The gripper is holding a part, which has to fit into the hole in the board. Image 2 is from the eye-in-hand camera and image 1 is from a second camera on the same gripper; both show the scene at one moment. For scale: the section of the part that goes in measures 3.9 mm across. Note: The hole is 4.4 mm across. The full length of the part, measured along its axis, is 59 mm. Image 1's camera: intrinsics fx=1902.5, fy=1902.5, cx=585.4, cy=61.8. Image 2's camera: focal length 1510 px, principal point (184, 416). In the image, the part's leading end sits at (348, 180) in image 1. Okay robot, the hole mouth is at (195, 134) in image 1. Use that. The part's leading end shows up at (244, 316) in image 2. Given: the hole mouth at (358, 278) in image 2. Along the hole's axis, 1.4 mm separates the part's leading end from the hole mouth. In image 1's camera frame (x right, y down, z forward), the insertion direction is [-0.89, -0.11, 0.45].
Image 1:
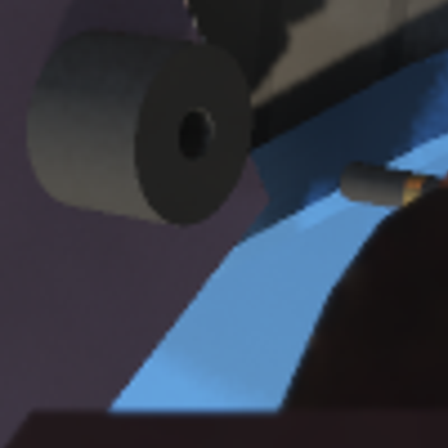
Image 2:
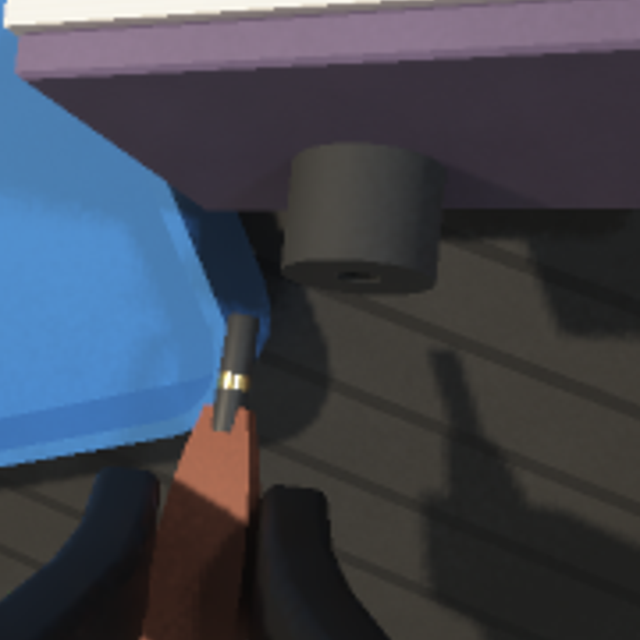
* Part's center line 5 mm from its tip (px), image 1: (393, 188)
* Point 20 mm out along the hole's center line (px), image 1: (387, 164)
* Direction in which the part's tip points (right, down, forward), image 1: [-0.92, -0.14, 0.36]
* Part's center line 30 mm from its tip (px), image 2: (203, 567)
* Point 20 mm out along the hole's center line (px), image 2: (339, 467)
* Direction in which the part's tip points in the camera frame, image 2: [0.16, -0.99, 0.04]
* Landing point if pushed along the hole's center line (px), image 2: (245, 304)
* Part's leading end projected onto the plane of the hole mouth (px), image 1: (336, 178)
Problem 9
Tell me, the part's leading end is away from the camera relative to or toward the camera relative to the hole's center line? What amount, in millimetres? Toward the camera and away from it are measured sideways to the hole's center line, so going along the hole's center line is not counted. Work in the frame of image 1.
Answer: Away, 23 mm
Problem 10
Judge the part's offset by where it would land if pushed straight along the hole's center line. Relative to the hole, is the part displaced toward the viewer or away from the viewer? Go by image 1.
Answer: Away from the viewer
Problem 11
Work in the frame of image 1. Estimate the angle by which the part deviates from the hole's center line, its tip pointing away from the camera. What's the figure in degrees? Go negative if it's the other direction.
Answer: -5.5
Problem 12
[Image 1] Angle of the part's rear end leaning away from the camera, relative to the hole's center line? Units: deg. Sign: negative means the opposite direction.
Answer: 5.5
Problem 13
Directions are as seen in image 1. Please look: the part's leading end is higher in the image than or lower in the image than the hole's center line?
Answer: Lower
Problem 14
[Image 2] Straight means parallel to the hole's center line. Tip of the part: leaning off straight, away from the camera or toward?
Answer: Toward
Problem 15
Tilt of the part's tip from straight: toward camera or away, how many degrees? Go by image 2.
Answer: Toward, 4.4°
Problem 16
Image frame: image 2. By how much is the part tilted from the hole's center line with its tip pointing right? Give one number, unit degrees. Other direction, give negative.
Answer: 3.4
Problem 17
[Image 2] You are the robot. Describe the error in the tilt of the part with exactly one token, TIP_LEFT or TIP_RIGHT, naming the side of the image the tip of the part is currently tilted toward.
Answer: TIP_RIGHT
